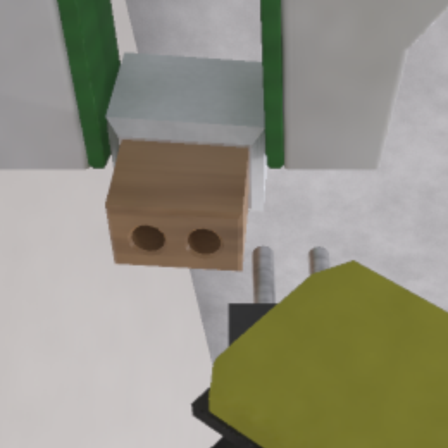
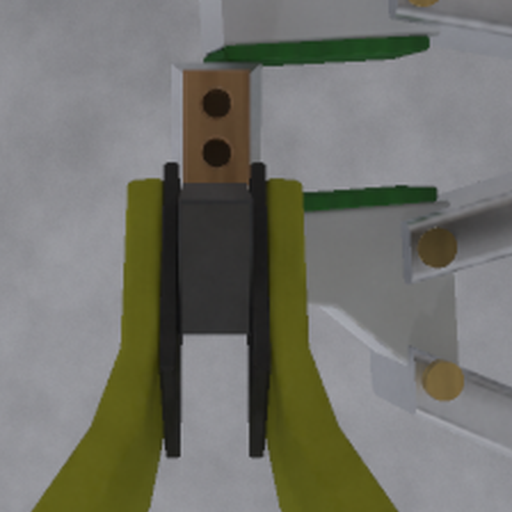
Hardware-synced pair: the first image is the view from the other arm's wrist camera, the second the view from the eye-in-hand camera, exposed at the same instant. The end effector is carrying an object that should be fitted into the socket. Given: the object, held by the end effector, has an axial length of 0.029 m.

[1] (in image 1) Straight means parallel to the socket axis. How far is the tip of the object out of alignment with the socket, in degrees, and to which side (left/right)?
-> 4 degrees, left
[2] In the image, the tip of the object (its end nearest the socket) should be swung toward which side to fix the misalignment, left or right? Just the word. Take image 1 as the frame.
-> right
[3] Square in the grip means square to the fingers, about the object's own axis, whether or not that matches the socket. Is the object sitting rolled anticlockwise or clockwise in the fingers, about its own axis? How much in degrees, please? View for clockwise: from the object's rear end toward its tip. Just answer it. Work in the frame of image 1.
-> 0°
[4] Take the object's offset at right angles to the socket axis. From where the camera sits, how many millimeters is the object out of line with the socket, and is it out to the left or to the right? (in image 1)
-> 10 mm, to the right
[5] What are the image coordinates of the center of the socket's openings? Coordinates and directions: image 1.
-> (175, 242)
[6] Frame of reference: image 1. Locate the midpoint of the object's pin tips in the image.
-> (290, 254)
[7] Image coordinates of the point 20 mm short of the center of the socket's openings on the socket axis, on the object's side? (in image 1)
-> (146, 417)
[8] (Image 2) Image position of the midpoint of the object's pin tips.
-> (213, 229)
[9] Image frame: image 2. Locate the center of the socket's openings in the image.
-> (216, 127)
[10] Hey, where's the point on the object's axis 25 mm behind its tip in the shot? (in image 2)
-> (215, 261)
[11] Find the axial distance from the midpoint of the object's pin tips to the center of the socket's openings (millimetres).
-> 0 mm
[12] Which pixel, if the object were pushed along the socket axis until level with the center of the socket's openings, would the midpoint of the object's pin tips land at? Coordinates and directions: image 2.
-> (213, 229)
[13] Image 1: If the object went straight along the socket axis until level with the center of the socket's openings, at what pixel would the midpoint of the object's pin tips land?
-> (290, 251)
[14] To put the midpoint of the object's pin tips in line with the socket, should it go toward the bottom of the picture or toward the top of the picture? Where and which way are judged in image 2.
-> up
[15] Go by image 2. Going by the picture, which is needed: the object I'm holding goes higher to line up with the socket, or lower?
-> higher
